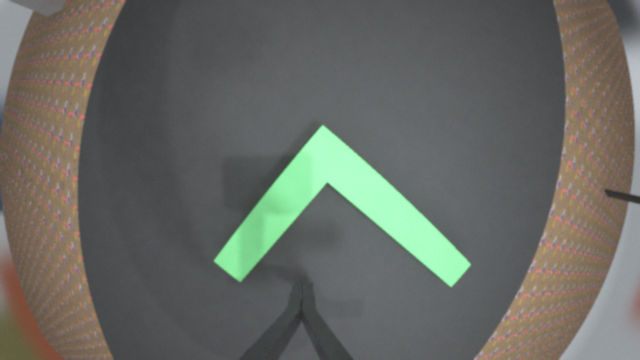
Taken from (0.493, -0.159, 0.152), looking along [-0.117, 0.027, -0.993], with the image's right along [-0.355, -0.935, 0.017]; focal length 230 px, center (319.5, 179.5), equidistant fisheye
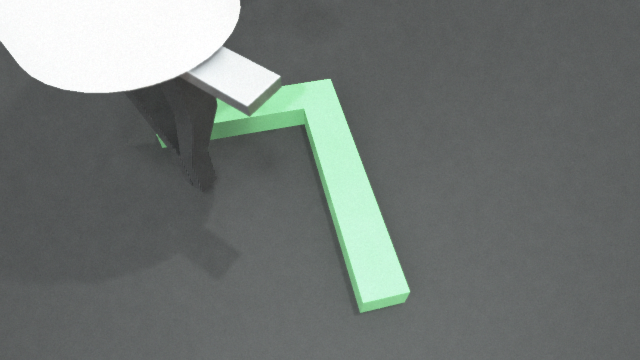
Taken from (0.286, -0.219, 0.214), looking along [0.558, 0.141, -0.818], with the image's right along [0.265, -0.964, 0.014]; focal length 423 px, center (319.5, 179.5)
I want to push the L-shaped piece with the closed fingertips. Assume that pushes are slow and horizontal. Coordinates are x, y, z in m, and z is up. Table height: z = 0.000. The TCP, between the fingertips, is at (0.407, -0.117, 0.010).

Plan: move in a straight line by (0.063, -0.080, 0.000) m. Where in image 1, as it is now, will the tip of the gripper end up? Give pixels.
(384, 166)

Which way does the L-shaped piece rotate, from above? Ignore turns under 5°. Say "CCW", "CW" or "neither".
neither

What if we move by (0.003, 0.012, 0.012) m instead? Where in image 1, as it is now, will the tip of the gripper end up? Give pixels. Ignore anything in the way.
(284, 299)

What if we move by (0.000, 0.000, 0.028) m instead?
(301, 313)

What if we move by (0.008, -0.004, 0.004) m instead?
(305, 282)

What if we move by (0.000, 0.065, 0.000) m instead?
(228, 307)
